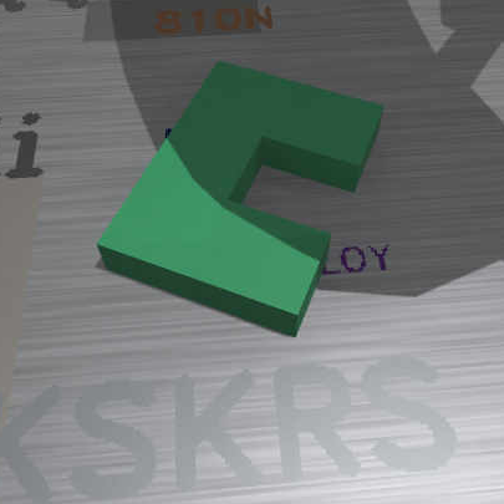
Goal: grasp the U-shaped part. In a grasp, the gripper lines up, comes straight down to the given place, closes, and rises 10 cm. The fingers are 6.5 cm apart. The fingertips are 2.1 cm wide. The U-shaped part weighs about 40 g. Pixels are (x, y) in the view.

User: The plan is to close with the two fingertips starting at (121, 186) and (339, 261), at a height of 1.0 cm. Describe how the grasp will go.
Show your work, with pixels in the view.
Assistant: Way in: clear.
The fingers overlap it by 0.3 cm from their tips.
Width at the pads: 5.5 cm
Once gripped, the pads press on it head-on.
Weight: about 40 g
Center of mass: (243, 180), 1.9 cm horizontally from the middle of where it's gripped
The pads can hold that.
Answer: It's held firmly, and lifts cleanly.
